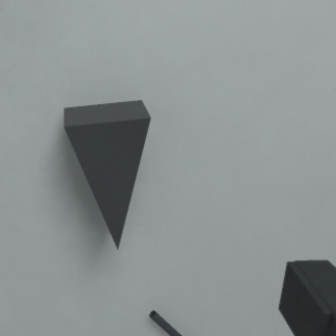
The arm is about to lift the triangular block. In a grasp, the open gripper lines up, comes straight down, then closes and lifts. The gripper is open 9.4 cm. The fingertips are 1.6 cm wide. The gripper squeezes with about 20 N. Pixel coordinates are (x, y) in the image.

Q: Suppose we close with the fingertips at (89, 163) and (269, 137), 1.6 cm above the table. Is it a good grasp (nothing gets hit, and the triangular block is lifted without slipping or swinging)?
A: No.
